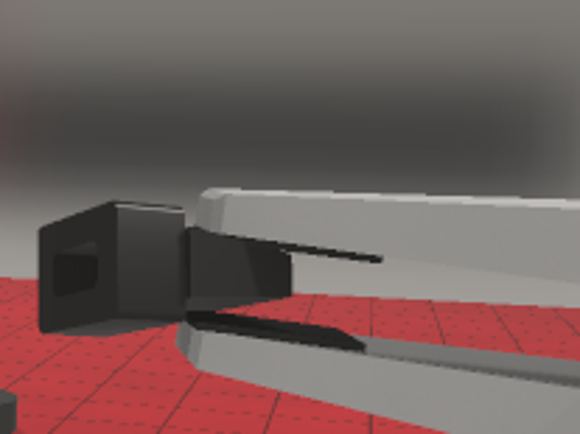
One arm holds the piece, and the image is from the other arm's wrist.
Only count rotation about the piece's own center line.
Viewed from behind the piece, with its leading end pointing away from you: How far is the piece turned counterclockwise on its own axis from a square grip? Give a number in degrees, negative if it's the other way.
-17
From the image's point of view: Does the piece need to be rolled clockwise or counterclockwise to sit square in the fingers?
Clockwise
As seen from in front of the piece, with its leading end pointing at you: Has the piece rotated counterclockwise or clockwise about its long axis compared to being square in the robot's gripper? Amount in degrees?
17° counterclockwise
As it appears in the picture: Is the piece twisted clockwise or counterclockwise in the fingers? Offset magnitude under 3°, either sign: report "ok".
Counterclockwise
